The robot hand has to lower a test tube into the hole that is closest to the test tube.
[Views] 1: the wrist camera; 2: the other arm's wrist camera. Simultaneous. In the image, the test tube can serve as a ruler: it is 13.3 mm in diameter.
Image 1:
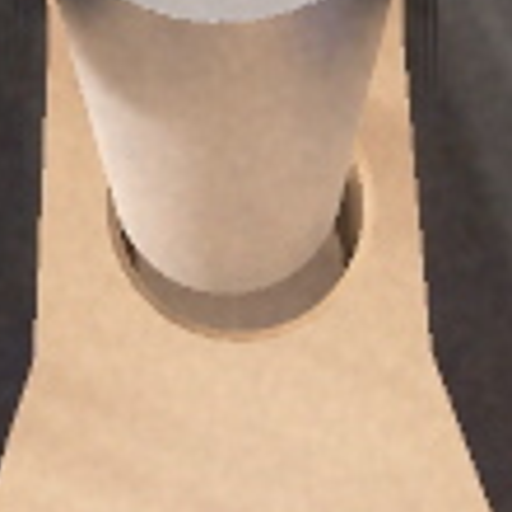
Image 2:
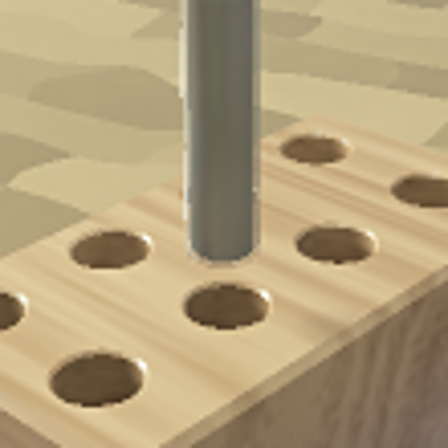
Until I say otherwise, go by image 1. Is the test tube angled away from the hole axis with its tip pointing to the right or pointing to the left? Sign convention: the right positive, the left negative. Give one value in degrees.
0
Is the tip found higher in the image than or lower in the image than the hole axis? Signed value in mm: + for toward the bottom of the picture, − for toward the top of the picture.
-0.3
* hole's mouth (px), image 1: [240, 203]
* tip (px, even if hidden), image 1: [227, 176]
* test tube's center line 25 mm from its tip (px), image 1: [226, 108]
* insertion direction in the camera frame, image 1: [0.02, 0.32, 0.95]
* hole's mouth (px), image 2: [226, 304]
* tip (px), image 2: [223, 252]
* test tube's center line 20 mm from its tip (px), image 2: [222, 145]
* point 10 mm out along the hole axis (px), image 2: [226, 252]
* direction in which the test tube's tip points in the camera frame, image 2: [0.01, 0.97, 0.26]
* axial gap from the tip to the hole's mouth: 9.8 mm
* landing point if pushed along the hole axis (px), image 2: [223, 302]
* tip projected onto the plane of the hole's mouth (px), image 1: [227, 198]
